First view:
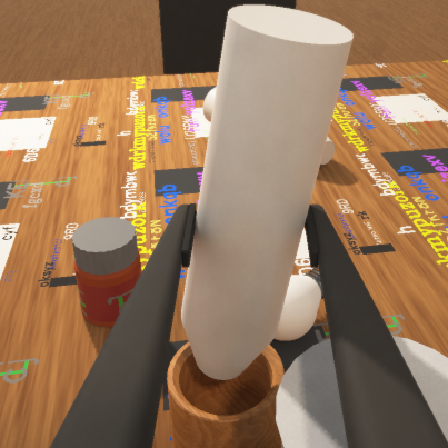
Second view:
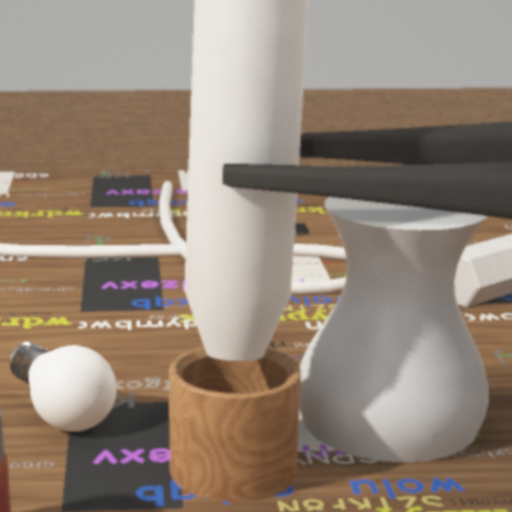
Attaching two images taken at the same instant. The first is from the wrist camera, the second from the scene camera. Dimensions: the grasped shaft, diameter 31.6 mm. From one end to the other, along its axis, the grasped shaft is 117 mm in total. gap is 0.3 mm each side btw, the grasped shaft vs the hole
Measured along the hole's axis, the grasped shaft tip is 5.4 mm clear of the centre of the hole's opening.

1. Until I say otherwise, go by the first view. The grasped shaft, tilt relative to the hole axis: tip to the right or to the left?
Left
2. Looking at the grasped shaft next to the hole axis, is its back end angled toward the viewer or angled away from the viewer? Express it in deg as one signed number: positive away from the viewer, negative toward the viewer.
-2
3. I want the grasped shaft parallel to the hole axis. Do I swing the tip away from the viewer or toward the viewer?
Toward
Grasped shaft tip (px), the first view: (220, 359)
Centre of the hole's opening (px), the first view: (225, 371)
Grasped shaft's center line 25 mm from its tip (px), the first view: (232, 303)
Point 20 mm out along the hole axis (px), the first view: (224, 326)
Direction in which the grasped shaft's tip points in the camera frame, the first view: [-0.17, 0.88, 0.45]
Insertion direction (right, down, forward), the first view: [0.00, 0.90, 0.44]
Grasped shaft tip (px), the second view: (235, 353)
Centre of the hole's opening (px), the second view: (235, 368)
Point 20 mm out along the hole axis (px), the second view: (236, 306)
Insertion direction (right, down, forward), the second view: [0.00, 0.92, 0.39]
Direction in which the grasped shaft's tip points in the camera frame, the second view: [-0.04, 0.97, 0.23]
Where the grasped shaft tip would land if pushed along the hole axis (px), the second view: (234, 370)
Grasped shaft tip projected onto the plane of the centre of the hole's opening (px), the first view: (221, 371)
